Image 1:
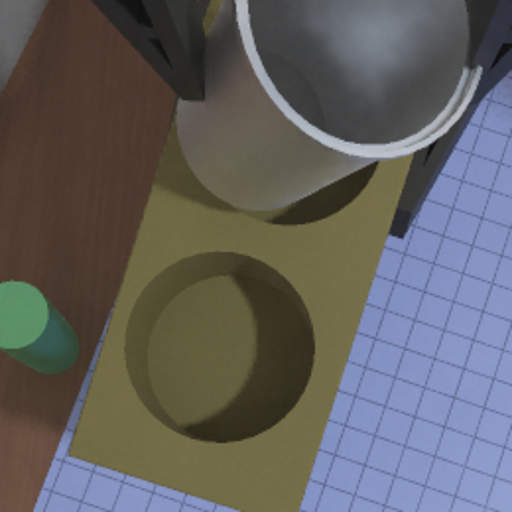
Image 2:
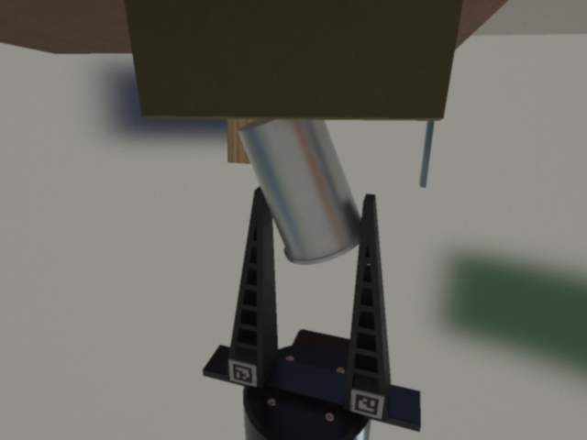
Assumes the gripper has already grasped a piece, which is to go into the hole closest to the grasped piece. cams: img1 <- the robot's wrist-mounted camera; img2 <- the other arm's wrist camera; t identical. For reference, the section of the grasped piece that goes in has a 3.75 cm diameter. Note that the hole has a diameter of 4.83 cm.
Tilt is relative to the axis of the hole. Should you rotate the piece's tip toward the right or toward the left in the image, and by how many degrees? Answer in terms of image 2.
Toward the right, 22°
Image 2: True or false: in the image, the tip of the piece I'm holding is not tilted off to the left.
False
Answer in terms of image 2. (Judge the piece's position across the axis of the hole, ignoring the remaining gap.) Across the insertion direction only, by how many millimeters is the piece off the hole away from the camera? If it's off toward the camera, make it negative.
+6.8 mm
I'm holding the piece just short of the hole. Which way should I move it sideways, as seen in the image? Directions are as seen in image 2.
Right.
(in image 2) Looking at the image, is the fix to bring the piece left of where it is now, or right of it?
The fix is to bring it right.
